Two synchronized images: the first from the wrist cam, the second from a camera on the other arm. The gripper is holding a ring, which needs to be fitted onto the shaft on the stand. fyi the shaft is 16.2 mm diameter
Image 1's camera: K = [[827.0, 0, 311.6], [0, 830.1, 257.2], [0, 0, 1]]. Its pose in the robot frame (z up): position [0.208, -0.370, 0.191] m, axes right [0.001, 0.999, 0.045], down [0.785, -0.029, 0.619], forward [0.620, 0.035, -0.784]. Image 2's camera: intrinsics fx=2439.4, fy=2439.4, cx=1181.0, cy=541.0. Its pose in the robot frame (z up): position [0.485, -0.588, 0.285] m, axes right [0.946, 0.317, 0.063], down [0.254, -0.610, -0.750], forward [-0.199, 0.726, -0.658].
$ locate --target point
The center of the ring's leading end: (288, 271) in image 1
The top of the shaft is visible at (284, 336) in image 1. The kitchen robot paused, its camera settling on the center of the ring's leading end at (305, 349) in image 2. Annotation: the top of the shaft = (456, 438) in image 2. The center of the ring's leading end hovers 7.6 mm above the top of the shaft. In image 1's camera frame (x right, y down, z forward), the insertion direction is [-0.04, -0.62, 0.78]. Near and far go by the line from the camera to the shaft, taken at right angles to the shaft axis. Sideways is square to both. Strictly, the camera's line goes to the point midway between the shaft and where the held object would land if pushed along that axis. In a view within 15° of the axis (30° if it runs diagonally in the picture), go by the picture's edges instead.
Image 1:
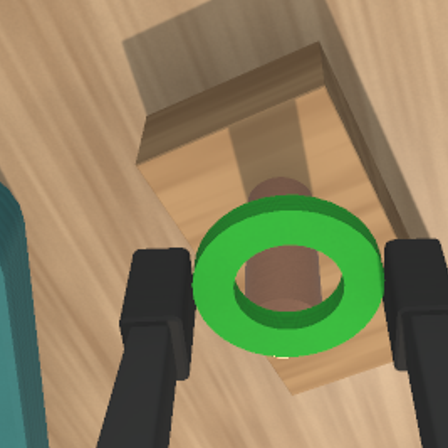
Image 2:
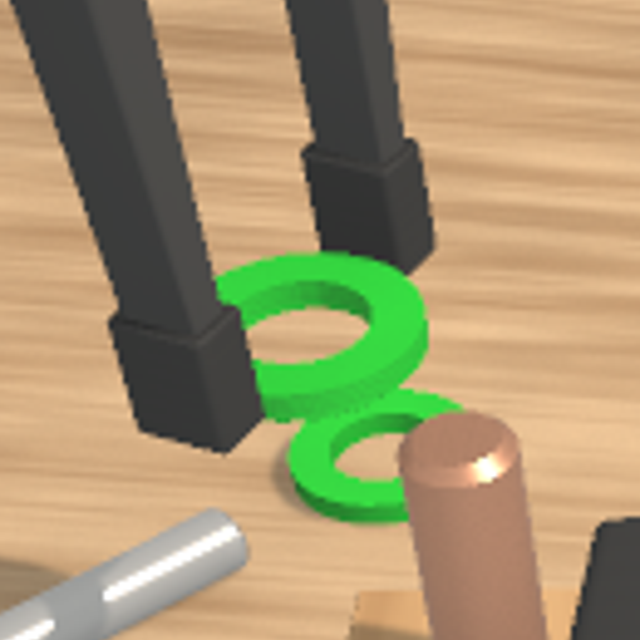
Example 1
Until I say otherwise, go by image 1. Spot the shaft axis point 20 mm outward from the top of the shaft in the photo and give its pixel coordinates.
(286, 413)
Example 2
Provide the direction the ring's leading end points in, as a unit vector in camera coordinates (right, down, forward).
[-0.05, -0.62, 0.78]
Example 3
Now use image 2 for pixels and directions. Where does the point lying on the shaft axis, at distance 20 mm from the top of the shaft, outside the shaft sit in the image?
(435, 318)
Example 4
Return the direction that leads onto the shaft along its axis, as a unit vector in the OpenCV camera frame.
[-0.06, 0.75, 0.66]
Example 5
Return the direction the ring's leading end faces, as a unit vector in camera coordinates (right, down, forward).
[-0.07, 0.75, 0.65]
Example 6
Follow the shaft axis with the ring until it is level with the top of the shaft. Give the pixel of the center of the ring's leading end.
(314, 393)
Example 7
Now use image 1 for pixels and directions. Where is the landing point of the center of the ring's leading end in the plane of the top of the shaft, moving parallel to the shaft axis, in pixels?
(287, 245)
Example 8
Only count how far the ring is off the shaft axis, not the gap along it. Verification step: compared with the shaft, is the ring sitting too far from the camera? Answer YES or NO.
NO
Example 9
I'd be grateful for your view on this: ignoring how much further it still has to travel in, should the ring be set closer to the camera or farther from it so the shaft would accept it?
farther
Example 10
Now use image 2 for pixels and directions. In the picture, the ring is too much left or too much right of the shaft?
Too much left
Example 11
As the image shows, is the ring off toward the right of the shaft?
No
